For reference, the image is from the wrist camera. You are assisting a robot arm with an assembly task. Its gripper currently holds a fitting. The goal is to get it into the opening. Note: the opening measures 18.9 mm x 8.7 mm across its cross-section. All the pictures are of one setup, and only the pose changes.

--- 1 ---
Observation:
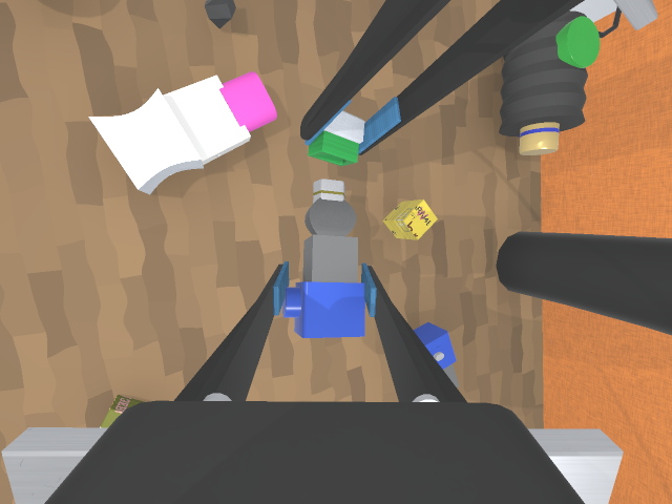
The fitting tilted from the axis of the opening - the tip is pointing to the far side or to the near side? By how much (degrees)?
6.0° to the far side

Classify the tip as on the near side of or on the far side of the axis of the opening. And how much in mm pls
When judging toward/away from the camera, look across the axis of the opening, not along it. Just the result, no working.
0.2 mm to the near side

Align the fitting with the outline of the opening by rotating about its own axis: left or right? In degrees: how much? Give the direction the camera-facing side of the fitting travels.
21.6° right

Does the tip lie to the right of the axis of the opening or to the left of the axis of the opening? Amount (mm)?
0.1 mm right

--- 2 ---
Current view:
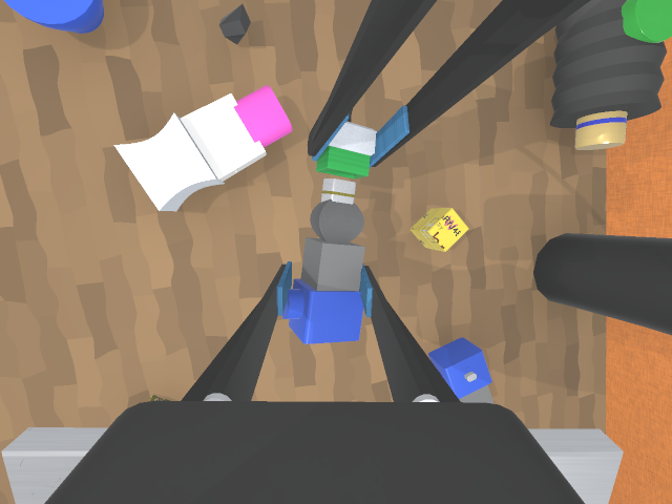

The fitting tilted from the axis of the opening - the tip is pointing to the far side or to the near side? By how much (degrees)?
4.6° to the near side

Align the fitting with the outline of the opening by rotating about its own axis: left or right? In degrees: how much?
1.6° right

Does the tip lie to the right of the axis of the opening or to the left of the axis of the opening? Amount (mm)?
0.4 mm right

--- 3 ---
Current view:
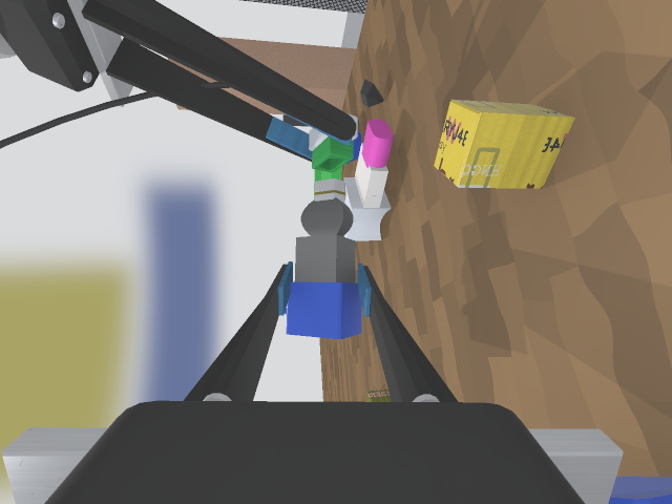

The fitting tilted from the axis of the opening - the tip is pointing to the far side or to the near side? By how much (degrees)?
0.2° to the near side

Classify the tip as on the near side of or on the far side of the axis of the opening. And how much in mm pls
0.8 mm to the near side

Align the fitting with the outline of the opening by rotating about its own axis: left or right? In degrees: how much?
35.9° left

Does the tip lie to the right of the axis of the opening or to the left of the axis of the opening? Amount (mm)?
1.8 mm left

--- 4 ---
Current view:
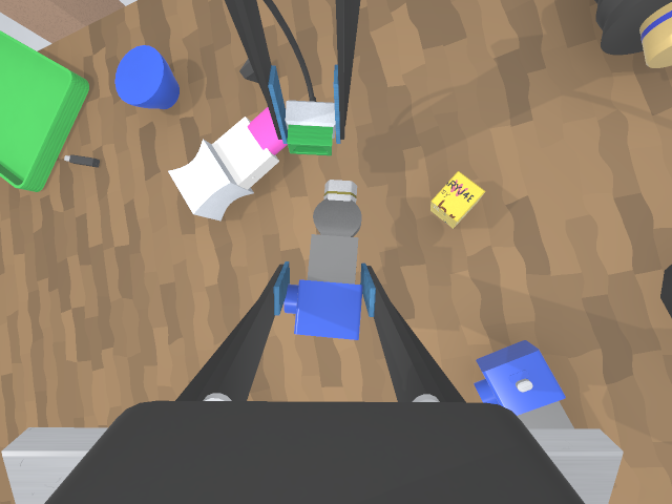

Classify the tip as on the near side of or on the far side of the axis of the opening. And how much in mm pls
1.1 mm to the near side

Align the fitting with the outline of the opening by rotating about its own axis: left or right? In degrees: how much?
5.3° right

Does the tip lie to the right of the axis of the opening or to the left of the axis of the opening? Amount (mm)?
17.4 mm right
